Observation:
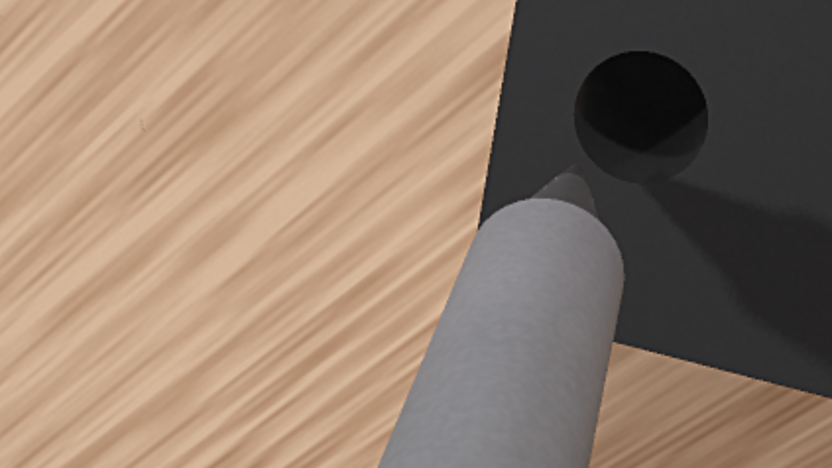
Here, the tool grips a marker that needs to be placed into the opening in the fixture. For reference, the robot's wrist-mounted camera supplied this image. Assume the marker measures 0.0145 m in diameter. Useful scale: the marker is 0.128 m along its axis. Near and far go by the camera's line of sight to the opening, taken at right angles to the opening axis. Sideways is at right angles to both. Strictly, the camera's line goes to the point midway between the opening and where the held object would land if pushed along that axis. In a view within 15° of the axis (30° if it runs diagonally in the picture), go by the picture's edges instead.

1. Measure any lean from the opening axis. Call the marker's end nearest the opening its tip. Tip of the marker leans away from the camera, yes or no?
Yes

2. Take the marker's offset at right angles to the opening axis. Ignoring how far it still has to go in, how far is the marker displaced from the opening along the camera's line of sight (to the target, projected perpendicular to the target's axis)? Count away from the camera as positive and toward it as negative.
+5 mm

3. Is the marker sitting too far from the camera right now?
Yes

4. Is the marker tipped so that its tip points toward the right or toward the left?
Its tip points toward the left.

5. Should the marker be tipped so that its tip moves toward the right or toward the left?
Its tip should move toward the right.

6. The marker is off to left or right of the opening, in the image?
Left
